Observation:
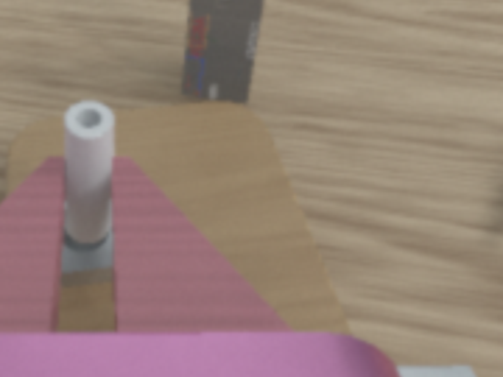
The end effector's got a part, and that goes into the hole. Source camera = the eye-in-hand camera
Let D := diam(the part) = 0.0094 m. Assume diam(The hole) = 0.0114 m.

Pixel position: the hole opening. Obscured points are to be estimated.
(83, 226)

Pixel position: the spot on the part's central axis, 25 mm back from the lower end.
(89, 131)

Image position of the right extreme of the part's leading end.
(110, 222)

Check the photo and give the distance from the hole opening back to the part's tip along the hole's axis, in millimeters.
6 mm

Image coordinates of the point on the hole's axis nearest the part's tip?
(83, 209)

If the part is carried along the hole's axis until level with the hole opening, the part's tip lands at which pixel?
(88, 239)

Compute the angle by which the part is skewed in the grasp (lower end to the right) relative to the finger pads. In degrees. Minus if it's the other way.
-1

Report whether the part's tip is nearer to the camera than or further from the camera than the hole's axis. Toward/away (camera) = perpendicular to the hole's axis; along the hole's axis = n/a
nearer

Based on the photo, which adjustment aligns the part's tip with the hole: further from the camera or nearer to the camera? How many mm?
further, 3 mm

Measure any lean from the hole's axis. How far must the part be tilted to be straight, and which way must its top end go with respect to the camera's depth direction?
7 degrees, top end toward the camera

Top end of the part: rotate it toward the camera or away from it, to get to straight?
Toward
